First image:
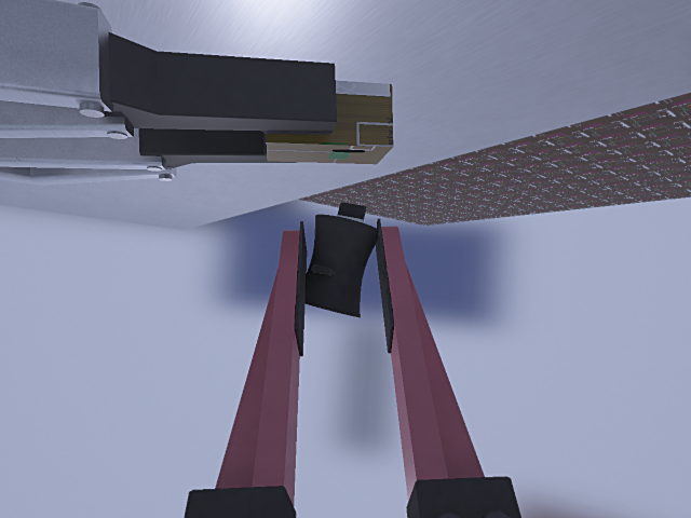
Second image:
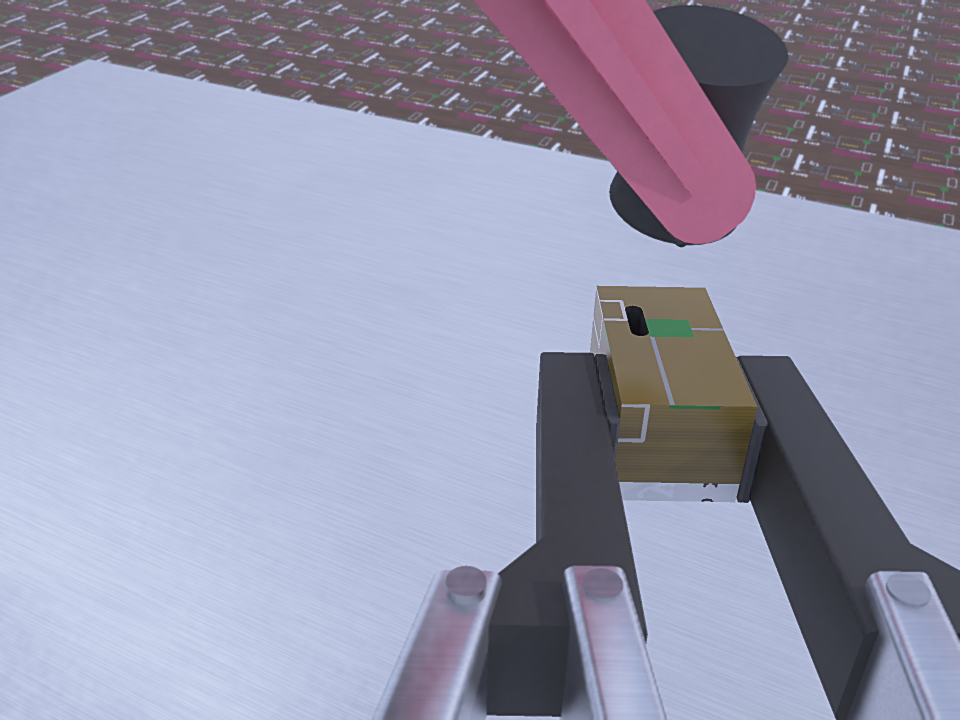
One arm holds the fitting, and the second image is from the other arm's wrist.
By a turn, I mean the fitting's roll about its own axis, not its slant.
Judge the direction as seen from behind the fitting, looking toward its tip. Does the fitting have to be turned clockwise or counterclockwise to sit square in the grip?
clockwise
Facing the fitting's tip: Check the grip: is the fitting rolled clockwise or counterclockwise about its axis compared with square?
clockwise
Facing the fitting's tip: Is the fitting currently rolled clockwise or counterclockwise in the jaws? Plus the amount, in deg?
clockwise, 21.7 degrees
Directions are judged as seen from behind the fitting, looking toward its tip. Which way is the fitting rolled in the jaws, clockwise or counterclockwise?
counterclockwise
